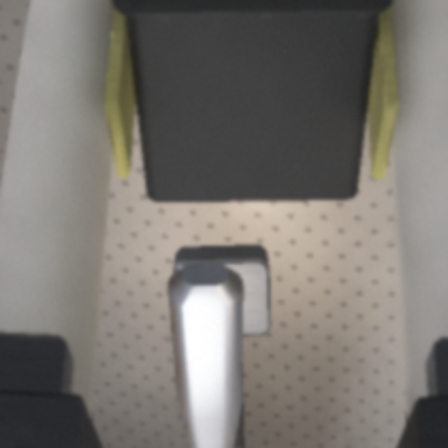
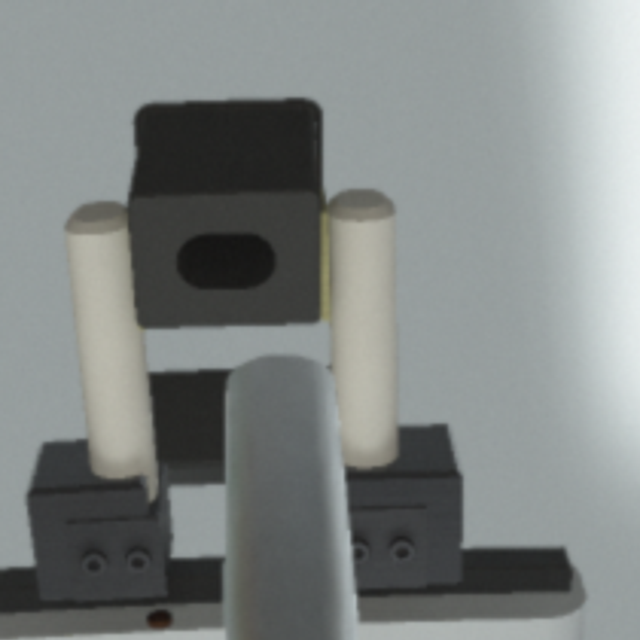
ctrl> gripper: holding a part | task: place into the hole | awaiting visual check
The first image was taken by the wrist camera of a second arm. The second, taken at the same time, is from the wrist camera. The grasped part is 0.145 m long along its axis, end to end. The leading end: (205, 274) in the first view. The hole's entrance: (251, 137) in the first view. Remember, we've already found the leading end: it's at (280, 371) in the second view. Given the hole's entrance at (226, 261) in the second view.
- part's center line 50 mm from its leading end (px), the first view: (209, 398)
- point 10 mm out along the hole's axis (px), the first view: (250, 179)
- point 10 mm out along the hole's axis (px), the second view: (224, 290)
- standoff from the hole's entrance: 4.40 cm
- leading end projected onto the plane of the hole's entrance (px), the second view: (277, 230)
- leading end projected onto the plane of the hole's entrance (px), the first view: (196, 110)
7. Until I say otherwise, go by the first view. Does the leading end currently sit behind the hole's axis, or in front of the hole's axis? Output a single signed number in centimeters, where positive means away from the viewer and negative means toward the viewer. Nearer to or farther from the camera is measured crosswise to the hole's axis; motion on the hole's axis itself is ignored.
0.52
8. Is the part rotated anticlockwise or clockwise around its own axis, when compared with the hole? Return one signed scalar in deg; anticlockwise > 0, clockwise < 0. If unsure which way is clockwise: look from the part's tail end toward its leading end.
0
